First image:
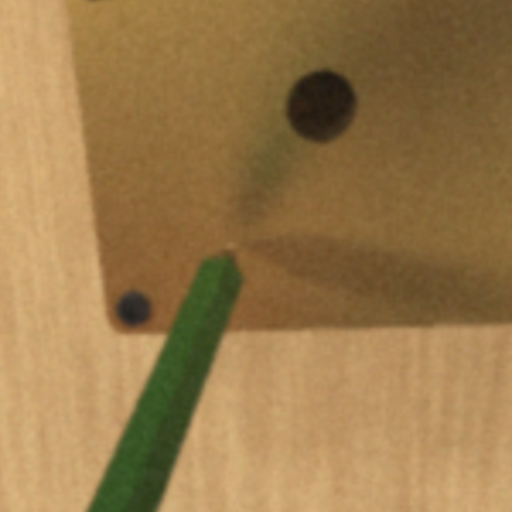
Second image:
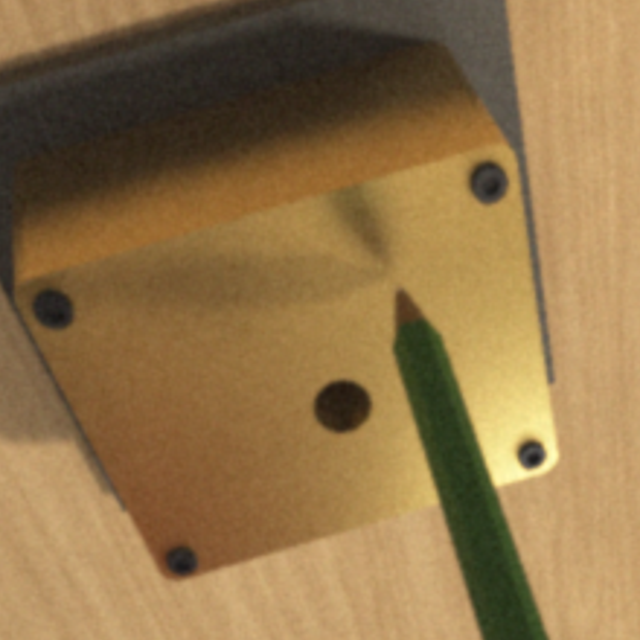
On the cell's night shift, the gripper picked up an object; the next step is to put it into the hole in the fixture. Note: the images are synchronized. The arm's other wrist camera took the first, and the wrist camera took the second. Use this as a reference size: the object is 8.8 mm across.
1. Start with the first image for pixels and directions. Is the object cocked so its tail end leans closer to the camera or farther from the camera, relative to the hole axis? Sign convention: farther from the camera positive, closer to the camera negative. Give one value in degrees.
-3
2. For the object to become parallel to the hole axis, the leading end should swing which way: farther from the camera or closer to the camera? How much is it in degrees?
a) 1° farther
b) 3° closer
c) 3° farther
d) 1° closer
b
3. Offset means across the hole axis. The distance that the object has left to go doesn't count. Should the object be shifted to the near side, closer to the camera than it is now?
Yes
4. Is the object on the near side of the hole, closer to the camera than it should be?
No
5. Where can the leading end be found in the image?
[232, 246]
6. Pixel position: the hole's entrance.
[321, 107]
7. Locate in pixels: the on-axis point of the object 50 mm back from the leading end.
[187, 354]
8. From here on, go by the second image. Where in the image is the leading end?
[397, 283]
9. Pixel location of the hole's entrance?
[342, 406]
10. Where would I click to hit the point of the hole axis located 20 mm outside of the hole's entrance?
[361, 467]
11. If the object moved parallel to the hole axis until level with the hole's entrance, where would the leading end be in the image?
[394, 277]
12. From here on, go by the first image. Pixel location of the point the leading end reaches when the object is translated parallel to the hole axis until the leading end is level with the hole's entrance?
[234, 241]
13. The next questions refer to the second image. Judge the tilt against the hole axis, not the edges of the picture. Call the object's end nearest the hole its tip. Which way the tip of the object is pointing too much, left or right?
It points too much to the right.
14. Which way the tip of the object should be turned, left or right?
It should be turned to the left.
